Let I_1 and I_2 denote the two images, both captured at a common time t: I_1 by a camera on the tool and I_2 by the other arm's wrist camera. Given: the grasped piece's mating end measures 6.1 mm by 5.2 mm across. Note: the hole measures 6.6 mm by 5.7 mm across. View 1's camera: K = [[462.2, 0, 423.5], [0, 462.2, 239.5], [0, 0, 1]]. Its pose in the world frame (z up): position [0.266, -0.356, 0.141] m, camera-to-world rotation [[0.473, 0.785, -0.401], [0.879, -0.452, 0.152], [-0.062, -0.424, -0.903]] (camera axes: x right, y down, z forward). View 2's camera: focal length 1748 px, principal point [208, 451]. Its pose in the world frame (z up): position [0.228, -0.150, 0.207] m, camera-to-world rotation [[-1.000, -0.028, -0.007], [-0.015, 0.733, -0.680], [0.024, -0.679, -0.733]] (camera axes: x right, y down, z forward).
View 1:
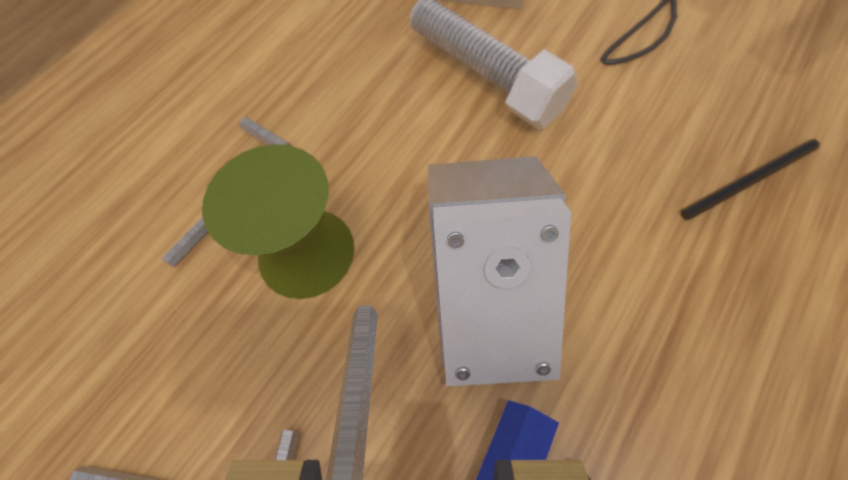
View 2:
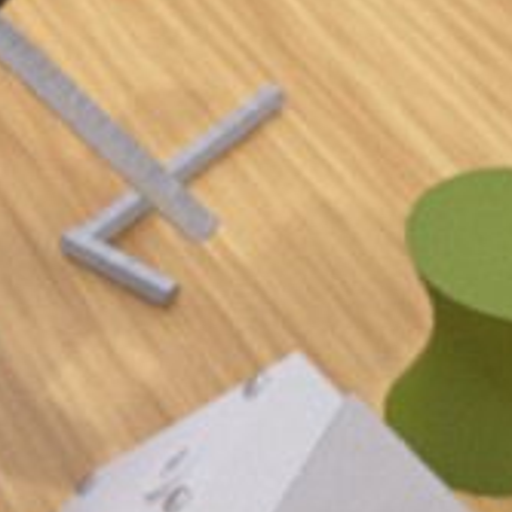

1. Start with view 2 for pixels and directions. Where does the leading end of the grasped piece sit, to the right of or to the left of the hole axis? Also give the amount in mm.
Right, 28.1 mm
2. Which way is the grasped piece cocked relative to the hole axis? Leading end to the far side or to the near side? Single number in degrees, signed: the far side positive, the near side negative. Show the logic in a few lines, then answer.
If it were straight, the grasped piece would be seen about 82° from end-on
It's seen about 82° from end-on
Its back end leans 82 - 82 = 0°
Answer: 0
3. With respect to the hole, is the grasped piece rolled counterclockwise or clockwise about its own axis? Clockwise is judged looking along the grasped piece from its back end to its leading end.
Clockwise
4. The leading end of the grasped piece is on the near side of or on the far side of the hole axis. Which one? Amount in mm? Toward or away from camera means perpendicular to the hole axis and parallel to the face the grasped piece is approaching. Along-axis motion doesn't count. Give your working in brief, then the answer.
View 2: leading end at [208, 234], hole at [171, 463]
View 1: leading end at [365, 313], hole at [507, 268]
Let g be the gap along the axis, d the offset away from view 2's camera, and s the offset to the right in view 2
s ≈ 28.1 mm
In view 2 it looks 21.0 mm out along the axis: 0.98 g + 0.22 d - 0.01 s = 21.0
In view 1 it looks -36.4 mm across the axis (right is positive): -0.84 d - 0.55 s = -36.4
Solving: g = 16.1 mm, d = 24.9 mm
Answer: Far side, 24.9 mm
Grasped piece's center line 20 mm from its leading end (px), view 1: [358, 372]
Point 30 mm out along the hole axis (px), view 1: [530, 337]
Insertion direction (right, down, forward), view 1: [0.00, -0.44, 0.90]
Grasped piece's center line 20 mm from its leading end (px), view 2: [114, 145]
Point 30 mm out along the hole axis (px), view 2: [23, 317]
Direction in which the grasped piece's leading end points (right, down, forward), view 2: [0.72, 0.66, 0.22]
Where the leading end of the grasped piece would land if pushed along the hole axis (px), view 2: [279, 308]
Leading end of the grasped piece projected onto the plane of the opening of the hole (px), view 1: [372, 278]
